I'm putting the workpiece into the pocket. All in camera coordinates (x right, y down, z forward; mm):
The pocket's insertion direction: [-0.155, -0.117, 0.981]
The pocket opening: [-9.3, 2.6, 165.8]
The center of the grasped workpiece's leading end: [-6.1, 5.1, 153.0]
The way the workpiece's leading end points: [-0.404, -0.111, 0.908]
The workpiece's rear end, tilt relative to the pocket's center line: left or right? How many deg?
15 deg right
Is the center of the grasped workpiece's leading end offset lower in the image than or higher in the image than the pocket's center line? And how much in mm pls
1.0 mm lower
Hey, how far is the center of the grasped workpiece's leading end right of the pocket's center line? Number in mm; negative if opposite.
1.2
